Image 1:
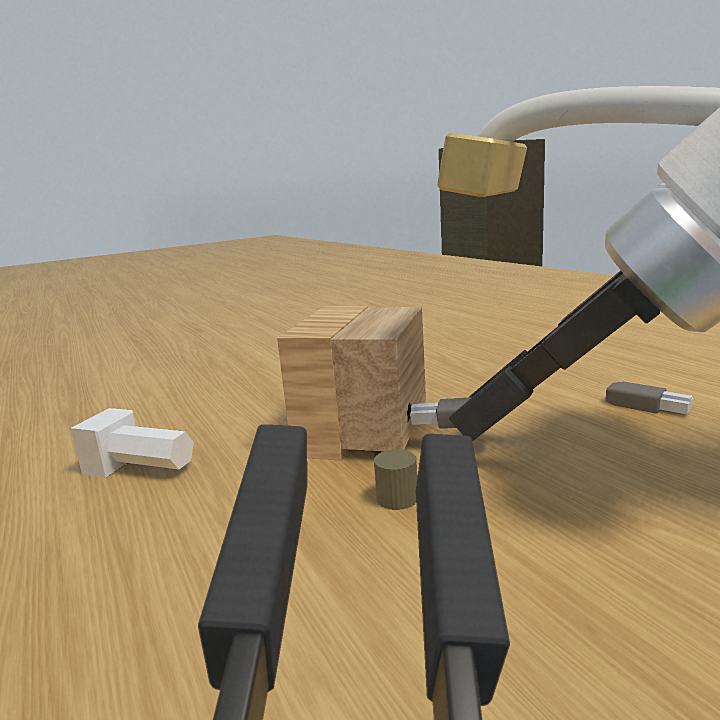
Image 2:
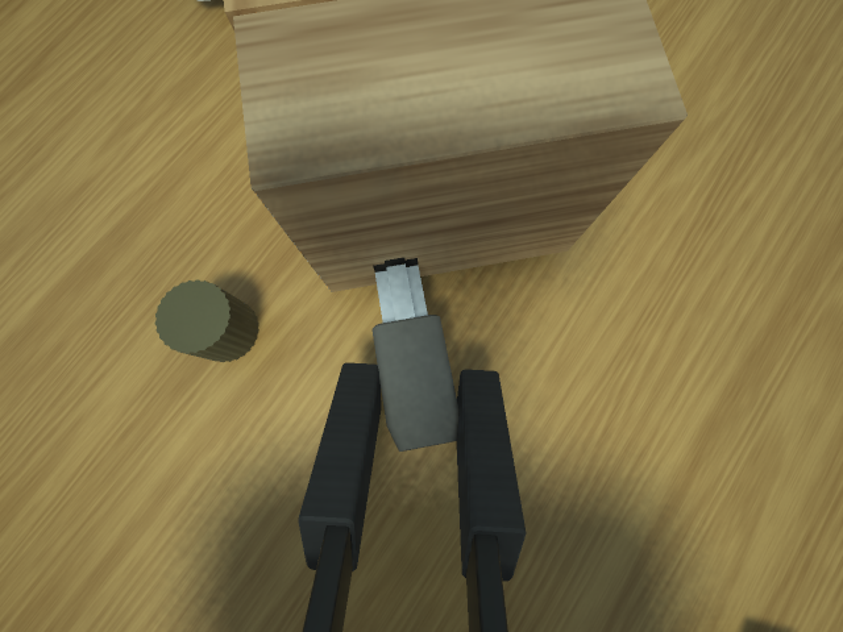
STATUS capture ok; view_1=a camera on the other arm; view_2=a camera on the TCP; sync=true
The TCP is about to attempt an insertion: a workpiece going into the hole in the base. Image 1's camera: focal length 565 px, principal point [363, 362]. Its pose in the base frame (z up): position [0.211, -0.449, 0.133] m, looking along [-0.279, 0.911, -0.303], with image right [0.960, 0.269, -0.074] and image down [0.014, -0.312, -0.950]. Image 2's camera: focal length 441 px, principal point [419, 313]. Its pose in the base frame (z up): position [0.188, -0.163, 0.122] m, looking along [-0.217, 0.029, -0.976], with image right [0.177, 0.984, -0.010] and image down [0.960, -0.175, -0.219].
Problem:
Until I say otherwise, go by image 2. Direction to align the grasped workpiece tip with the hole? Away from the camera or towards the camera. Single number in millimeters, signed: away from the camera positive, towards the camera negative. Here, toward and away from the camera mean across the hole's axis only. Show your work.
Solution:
Image 2: tip at [397, 273], hole at [396, 266]
Image 1: tip at [412, 414], hole at [409, 413]
Let g be the gap along the axis, d the offset away from image 2's camera, and s the offset to the right in image 2
s ≈ 0.0 mm
In image 2 it looks 2.0 mm out along the axis: 0.94 g + 0.33 d = 2.0
In image 1 it looks 0.9 mm across the axis (down is positive): 0.92 d - 0.4 s = 0.9
Solving: g = 1.8 mm, d = 1.0 mm
Final answer: -1.0

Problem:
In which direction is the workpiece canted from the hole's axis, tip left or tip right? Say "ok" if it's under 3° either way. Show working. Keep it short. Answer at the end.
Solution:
Tip at [397, 273]
30 mm back along its center line: [416, 381]
If it were straight, that would be at [416, 382]
The difference has a component of 0.1 px right
At about 3.94 px/mm, that's 0.1 / 3.94 = 0.0 mm
Its back end leans asin(0.0 / 30) = 0° that way
Final answer: ok

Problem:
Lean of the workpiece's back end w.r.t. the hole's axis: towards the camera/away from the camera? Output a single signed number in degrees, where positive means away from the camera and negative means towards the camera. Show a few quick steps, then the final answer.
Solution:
If it were straight, the workpiece would be seen about 72° from end-on
It's seen about 66° from end-on
Its back end leans 72 - 66 = 6° towards the camera, so its tip points away from the camera
Final answer: -6

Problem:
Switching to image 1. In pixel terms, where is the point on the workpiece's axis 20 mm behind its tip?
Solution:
[448, 413]

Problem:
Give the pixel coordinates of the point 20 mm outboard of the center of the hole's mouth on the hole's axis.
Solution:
[445, 414]

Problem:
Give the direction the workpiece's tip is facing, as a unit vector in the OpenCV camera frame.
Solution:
[-0.95, 0.08, 0.31]

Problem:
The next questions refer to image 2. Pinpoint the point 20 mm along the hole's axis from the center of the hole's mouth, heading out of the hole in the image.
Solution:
[408, 337]

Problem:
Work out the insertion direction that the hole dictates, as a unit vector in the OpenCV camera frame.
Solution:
[-0.18, -0.96, 0.22]

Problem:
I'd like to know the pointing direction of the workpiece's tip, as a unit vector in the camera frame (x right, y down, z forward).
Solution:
[-0.18, -0.93, 0.31]

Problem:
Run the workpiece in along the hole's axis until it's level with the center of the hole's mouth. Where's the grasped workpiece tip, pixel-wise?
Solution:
[396, 267]

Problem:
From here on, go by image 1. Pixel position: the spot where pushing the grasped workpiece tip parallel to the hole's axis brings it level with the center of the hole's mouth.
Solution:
[409, 414]
